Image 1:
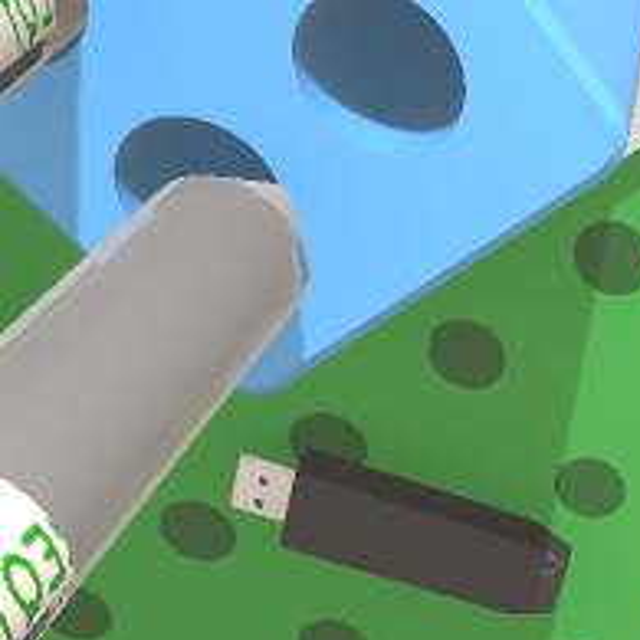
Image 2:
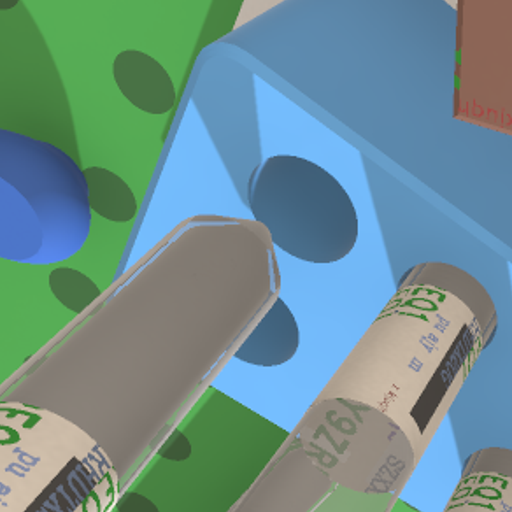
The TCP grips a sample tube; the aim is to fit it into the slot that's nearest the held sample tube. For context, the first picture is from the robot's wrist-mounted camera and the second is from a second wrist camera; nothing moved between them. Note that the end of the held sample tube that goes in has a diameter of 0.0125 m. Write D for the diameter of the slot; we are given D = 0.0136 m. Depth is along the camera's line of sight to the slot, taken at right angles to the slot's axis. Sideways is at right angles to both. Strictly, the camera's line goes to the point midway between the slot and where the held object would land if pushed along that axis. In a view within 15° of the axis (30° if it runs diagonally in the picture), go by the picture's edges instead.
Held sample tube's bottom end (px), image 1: (276, 201)
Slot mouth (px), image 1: (201, 196)
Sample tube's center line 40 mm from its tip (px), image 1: (69, 424)
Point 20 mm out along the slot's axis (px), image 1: (131, 292)
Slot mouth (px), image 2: (303, 211)
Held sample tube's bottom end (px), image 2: (257, 232)
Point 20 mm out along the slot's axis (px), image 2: (231, 281)
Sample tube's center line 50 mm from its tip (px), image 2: (66, 437)
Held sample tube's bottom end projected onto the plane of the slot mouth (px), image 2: (262, 227)
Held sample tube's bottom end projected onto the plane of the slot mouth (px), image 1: (280, 194)
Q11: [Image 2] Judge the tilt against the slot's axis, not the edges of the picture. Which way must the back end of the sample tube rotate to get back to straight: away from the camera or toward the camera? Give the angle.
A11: Away from the camera, 6°
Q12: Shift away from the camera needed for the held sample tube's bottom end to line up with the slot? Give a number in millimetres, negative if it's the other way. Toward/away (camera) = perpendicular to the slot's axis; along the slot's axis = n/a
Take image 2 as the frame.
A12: -6.3
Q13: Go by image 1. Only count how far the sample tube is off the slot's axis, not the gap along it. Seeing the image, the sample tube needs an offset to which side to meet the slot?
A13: The left
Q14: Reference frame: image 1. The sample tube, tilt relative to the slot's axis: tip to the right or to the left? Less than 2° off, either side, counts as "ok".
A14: Right
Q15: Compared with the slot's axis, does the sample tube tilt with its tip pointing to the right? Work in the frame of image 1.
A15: Yes
